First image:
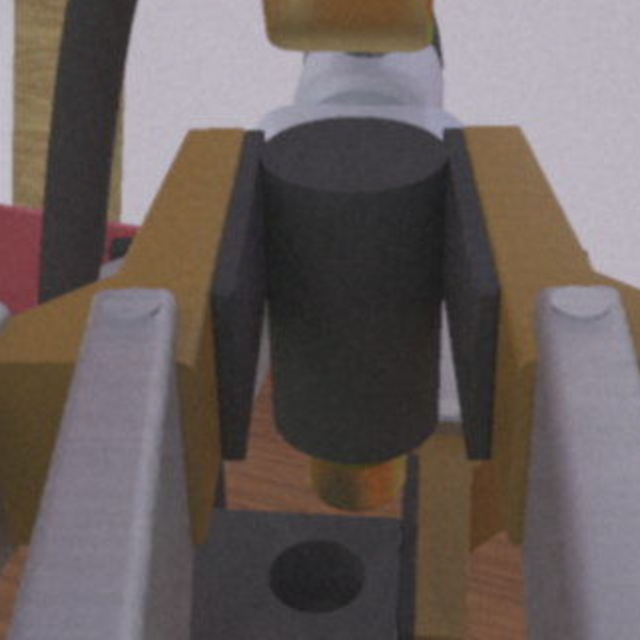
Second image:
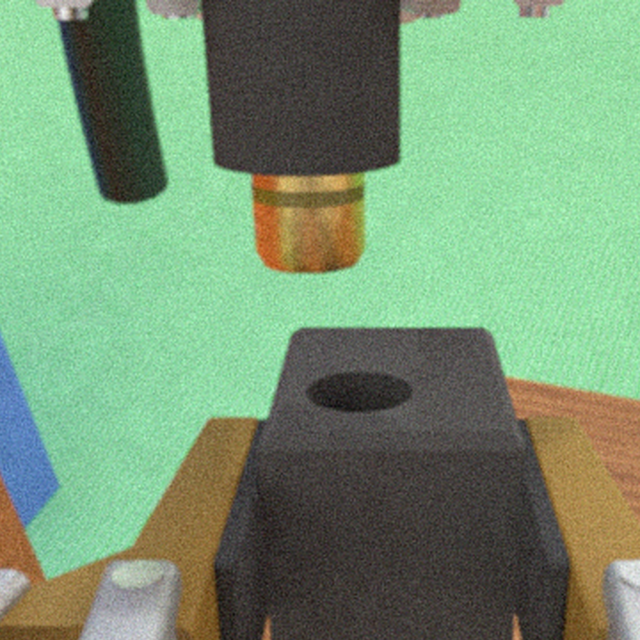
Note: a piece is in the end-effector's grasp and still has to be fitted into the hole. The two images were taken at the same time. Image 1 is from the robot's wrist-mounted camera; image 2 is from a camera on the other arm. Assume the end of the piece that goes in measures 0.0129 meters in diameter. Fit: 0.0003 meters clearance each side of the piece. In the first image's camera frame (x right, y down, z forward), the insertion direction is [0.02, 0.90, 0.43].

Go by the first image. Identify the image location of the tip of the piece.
(356, 482)
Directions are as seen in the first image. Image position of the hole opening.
(317, 575)
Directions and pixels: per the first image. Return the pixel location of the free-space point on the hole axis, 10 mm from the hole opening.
(315, 519)
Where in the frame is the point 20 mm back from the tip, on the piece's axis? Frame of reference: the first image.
(355, 353)
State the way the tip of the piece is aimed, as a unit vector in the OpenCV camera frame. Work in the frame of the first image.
[0.02, 0.90, 0.43]
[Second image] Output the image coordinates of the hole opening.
(359, 391)
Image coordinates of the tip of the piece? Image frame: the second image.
(311, 261)
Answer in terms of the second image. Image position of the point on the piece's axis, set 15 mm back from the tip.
(306, 127)
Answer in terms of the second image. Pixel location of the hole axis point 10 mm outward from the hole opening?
(358, 314)
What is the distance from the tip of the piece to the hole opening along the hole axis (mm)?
16.5
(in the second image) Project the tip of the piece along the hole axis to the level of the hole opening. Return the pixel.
(315, 391)
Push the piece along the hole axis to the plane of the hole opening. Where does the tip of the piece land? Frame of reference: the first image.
(356, 577)
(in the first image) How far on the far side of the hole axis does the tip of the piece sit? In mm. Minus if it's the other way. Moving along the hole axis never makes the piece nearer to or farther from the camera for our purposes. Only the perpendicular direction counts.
-0.4
